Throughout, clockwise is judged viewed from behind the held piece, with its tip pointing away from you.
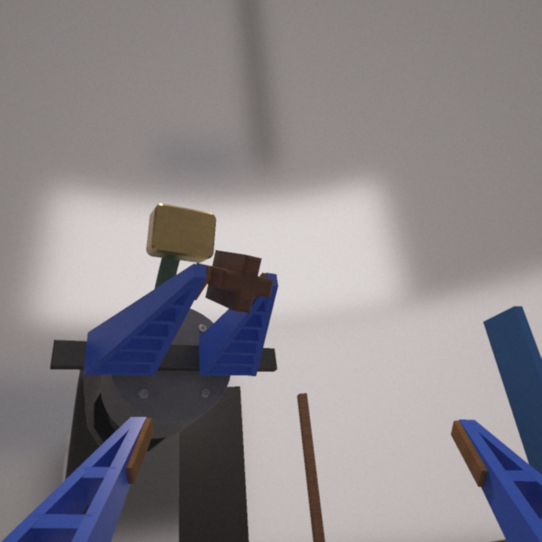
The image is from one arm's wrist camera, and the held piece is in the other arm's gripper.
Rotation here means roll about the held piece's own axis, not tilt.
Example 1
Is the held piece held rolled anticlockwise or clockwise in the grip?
anticlockwise
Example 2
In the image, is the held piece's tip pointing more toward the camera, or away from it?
toward
